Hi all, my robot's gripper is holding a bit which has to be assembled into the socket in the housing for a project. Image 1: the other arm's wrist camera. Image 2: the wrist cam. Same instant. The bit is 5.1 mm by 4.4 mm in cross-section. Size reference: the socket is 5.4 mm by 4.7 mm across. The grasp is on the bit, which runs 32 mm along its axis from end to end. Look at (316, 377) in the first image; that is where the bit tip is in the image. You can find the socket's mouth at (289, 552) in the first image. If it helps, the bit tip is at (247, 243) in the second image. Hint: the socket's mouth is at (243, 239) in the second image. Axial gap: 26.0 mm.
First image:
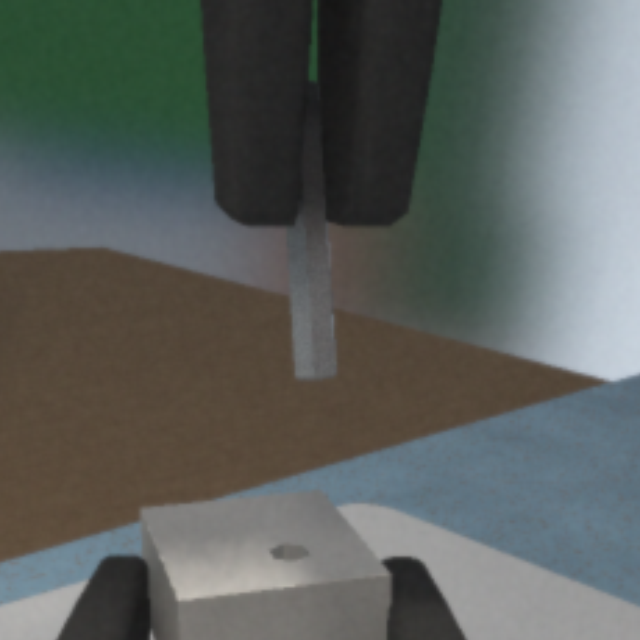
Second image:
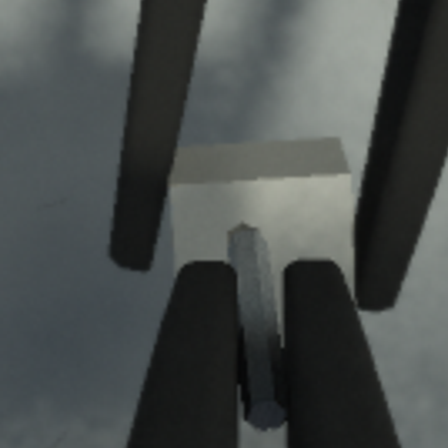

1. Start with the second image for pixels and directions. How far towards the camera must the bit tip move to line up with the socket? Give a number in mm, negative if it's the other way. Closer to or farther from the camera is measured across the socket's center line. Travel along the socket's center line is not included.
-10.8
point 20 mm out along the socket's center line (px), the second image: (250, 301)
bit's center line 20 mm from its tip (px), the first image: (305, 196)
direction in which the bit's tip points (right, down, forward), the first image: [0.07, 0.99, 0.12]
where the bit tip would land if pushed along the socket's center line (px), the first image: (315, 589)
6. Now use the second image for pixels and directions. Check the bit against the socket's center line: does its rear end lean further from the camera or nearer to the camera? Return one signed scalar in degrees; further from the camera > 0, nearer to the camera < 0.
10
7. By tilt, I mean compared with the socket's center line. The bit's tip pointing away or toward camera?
toward
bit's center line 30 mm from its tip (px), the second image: (265, 402)
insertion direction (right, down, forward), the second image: [-0.04, -0.27, 0.96]
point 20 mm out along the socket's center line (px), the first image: (288, 401)
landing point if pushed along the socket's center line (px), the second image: (238, 169)
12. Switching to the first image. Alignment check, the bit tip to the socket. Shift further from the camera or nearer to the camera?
further
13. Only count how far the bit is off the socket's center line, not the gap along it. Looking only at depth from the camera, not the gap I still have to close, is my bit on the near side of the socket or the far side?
It's on the near side.
